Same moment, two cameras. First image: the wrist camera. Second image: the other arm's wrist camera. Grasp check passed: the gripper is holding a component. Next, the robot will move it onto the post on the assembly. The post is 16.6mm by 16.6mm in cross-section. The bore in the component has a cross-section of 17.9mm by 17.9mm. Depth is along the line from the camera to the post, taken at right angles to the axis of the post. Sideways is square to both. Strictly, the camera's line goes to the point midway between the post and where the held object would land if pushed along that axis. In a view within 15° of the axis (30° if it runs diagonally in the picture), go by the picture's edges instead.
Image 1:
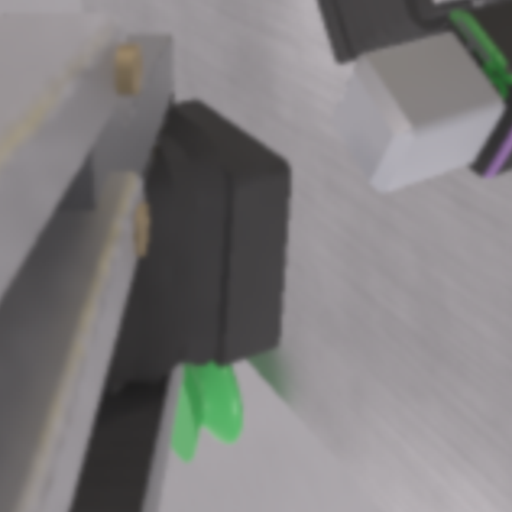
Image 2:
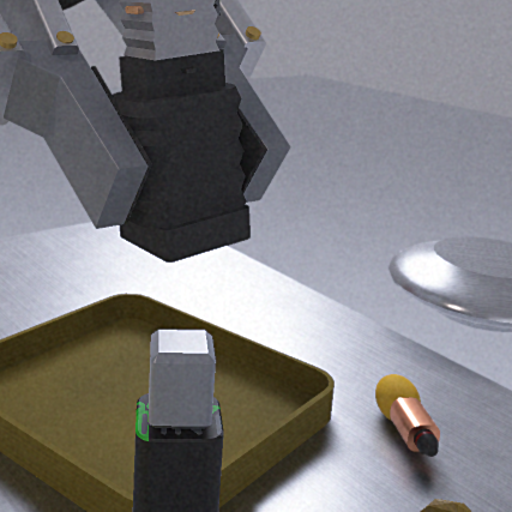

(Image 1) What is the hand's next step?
Tilt the component's rear end 3° down in the image and 6° farther from the camera, pivoting on its leading end. Roll it 31° clockwise, as seen from its rear end. Move the component 6.8 mm up in the image and 4.1 mm farther from the camera. Then push it straight on.

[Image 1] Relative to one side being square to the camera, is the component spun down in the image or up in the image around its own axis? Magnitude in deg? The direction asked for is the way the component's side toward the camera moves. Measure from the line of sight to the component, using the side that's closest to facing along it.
Down, 31°

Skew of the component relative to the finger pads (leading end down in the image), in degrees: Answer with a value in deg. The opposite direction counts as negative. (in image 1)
5

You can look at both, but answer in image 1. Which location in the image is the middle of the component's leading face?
[235, 216]

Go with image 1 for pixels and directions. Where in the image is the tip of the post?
[361, 126]

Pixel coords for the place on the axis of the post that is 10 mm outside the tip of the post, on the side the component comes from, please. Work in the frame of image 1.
[306, 143]

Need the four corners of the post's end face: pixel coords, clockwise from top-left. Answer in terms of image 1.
[353, 69], [395, 134], [369, 184], [330, 119]

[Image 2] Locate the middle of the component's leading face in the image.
[184, 237]

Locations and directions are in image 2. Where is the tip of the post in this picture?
[182, 341]

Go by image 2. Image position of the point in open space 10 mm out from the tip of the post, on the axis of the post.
[184, 305]

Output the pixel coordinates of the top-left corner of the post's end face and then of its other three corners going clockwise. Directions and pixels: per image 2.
[158, 329], [205, 330], [208, 353], [158, 352]

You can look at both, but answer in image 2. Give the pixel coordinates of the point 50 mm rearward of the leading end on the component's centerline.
[171, 48]

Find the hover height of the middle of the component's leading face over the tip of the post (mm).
25.9 mm

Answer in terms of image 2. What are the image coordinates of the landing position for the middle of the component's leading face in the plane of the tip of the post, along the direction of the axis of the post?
[180, 327]

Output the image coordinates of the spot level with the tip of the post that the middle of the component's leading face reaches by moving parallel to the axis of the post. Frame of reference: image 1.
[387, 166]

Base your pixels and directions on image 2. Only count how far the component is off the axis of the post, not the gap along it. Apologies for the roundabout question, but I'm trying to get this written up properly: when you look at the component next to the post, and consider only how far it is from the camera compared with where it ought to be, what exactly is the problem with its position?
It's too far from the camera

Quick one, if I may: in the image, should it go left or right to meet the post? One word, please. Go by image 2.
right

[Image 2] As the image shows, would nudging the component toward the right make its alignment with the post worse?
No
